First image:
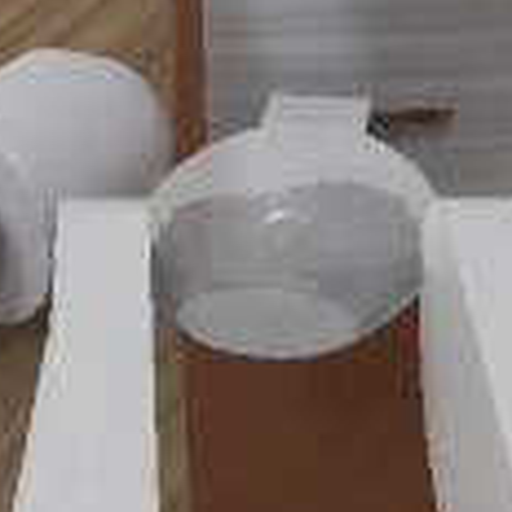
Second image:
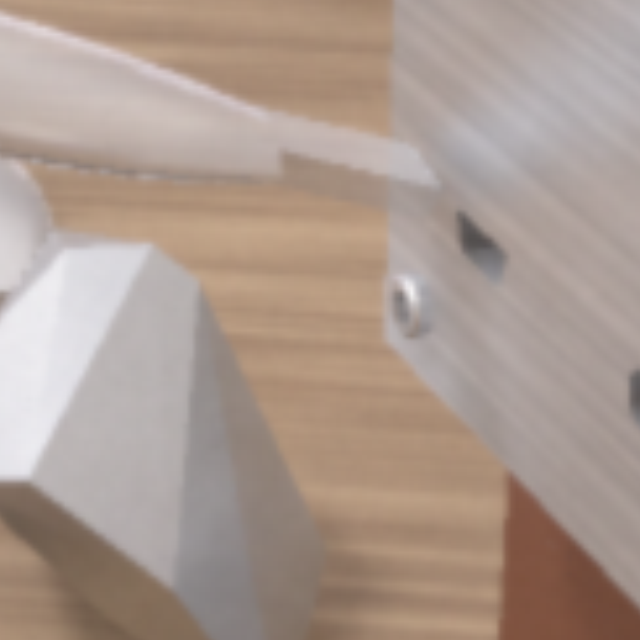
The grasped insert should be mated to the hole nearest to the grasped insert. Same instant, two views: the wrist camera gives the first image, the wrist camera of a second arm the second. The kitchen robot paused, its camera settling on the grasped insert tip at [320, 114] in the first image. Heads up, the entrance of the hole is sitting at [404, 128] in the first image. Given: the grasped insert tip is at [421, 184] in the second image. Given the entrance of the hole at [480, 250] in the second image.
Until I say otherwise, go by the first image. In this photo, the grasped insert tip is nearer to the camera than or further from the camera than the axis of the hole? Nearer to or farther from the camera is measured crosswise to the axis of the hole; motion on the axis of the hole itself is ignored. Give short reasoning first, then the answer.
The first image: tip at [320, 114], hole at [404, 128]
The second image: tip at [421, 184], hole at [480, 250]
Let g be the gap along the axis, d the offset away from the first image's camera, and s the offset to the right in the first image
s ≈ -5.8 mm
In the first image it looks -2.2 mm out along the axis: 0.53 g + 0.85 d + 0.03 s = -2.2
In the second image it looks 3.1 mm out along the axis: 0.91 g + 0.14 d - 0.39 s = 3.1
Solving: g = 1.4 mm, d = -3.3 mm
So: nearer
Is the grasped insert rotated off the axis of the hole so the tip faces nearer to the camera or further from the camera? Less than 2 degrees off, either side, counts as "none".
further
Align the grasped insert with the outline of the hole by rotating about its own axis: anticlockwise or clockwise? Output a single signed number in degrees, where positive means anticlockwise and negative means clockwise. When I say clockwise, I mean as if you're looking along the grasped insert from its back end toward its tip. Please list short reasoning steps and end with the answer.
Across its tip, its midline runs from [272, 111] to [369, 116]
Matched to the hole, that would run from [272, 113] to [369, 114]
So it's rolled about 2° clockwise
So: 2
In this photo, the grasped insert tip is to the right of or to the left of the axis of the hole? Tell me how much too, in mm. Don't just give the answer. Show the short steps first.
Tip at [320, 114], hole at [404, 128]
Gap along the axis ≈ 1.5 mm
Pushed straight in, it lands at [319, 103]
Its miss has a component of 78.5 px to the left
Scale that way ≈ 13.59 px/mm
Offset = 78.5 / 13.59 = 5.8 mm
So: 5.8 mm left
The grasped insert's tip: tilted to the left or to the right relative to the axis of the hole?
right
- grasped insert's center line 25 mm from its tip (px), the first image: [301, 190]
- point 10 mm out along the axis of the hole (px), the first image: [421, 204]
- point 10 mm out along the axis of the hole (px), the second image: [342, 276]
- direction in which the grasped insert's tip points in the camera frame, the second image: [0.91, 0.17, 0.38]
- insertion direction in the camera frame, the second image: [0.92, -0.20, 0.33]
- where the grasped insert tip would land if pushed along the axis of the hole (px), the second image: [441, 181]
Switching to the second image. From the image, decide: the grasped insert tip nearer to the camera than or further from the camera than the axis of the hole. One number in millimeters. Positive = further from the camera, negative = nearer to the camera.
4.4
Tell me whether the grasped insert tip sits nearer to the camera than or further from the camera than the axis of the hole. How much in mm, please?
4.4 mm further
